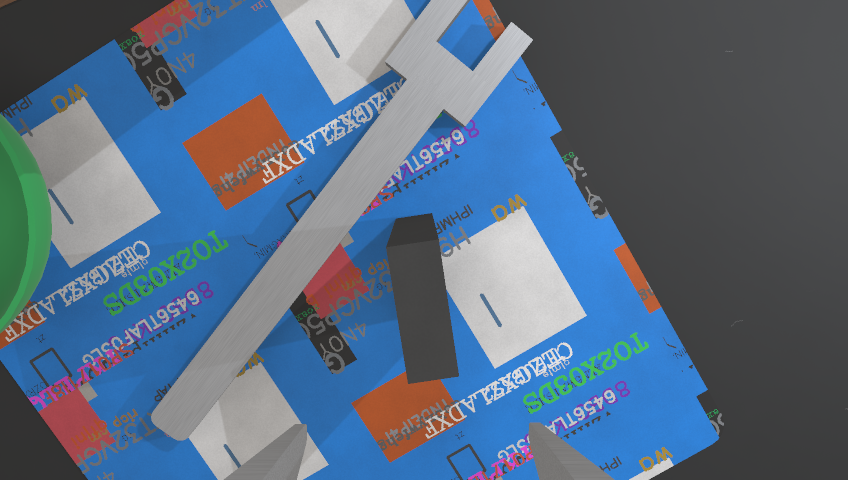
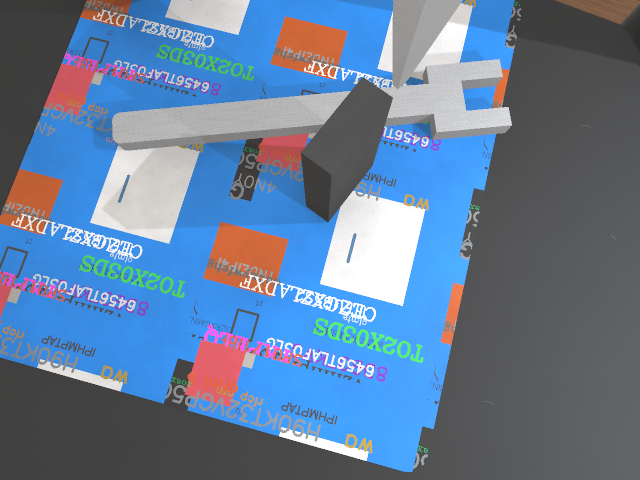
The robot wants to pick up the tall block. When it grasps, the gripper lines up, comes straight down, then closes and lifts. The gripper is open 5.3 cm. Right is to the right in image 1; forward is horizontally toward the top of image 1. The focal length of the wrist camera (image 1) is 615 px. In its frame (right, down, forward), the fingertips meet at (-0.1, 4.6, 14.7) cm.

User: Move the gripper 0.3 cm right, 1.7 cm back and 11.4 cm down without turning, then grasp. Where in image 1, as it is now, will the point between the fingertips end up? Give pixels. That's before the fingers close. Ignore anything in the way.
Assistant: (424, 350)

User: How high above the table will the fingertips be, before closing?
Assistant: 7.6 cm

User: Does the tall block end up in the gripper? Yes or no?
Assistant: Yes

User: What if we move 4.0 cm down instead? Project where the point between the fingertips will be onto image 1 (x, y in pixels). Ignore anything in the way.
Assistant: (417, 372)
